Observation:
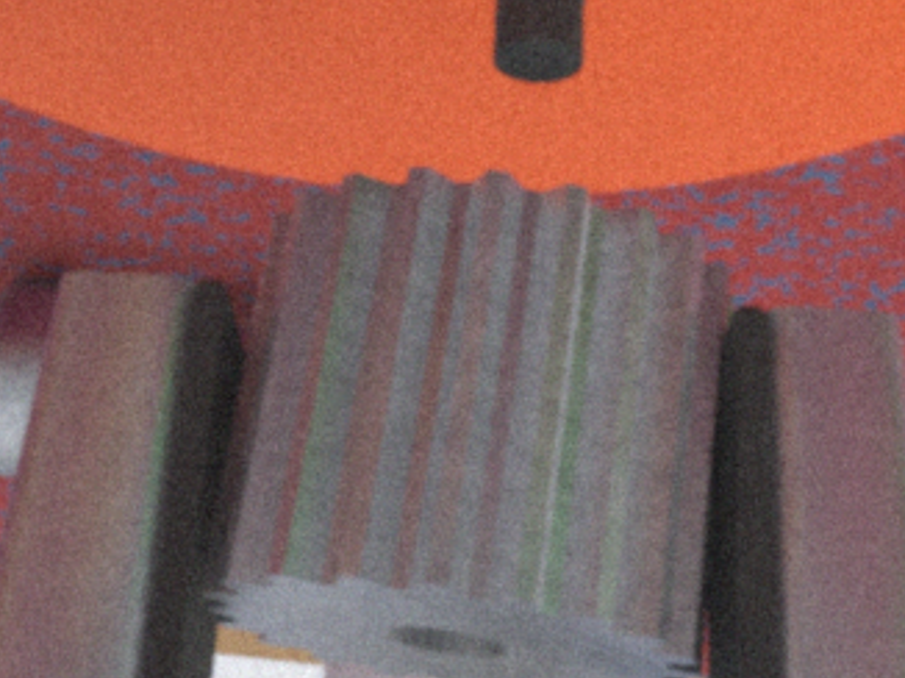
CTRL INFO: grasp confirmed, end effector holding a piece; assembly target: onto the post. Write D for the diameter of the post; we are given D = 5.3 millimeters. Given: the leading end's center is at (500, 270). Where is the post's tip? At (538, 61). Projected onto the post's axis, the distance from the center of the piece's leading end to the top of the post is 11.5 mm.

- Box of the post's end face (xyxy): [492, 39, 583, 83]
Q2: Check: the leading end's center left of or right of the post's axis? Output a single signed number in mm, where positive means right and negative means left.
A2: -1.7
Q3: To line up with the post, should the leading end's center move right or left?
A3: Right
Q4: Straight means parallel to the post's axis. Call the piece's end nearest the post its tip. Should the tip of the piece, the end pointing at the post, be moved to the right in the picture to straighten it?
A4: No
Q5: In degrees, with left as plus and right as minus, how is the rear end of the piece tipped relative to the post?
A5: +5°
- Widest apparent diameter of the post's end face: 91 px
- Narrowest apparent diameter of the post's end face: 44 px
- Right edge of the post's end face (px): (583, 63)
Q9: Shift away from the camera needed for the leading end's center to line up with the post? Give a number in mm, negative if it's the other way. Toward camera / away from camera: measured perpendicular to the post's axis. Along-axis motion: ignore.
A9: -4.0
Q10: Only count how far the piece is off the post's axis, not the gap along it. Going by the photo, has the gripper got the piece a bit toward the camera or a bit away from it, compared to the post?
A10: A bit away from the camera, 4.0 mm.
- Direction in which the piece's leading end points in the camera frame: [0.14, -0.89, 0.43]
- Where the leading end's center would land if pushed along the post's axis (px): (508, 93)
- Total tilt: 5°
